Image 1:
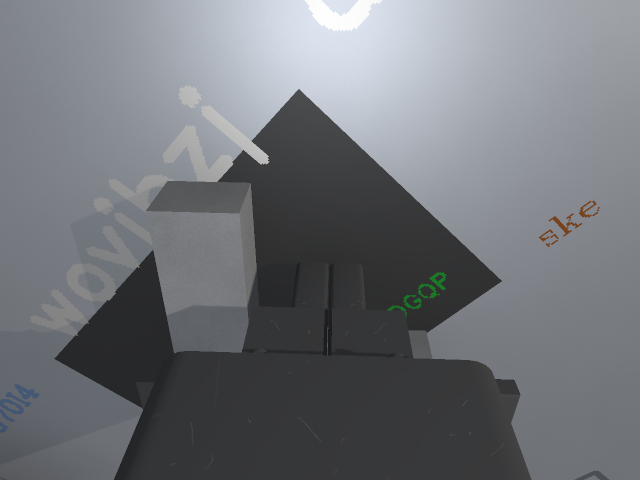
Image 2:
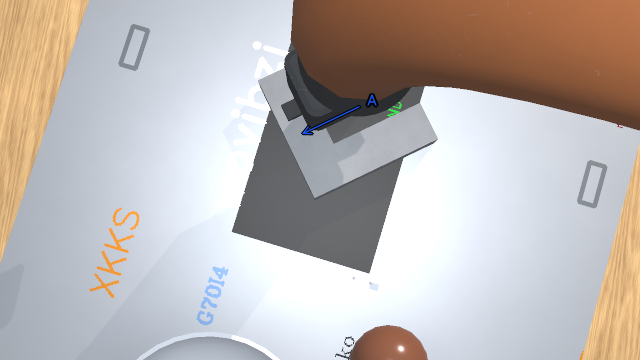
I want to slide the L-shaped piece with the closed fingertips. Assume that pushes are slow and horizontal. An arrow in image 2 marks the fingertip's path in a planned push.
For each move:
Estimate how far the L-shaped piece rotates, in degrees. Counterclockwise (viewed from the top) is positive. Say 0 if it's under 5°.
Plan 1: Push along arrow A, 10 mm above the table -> 10
